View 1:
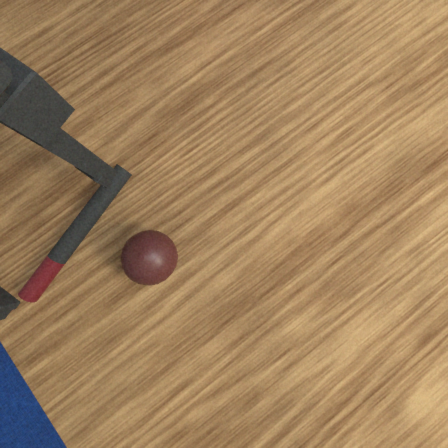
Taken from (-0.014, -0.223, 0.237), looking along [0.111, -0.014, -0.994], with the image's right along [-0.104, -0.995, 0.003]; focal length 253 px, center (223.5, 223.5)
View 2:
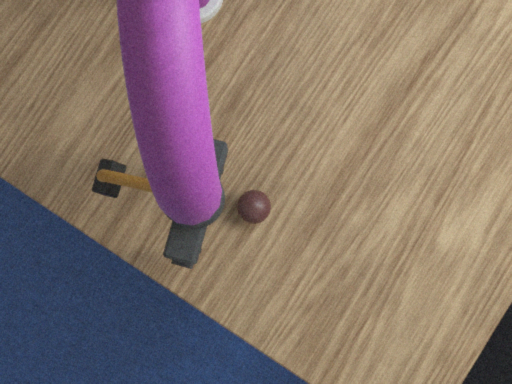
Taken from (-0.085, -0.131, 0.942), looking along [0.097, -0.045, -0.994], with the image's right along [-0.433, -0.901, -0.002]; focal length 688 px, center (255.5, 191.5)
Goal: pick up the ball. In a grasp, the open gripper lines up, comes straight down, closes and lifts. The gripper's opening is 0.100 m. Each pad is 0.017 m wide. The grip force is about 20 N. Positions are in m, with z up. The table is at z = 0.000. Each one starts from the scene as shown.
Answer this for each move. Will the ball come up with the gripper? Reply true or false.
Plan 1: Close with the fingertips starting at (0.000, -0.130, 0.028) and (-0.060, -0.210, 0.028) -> true
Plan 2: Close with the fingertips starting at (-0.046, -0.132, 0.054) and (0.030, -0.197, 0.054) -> false
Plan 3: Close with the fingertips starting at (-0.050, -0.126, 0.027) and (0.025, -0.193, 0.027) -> true
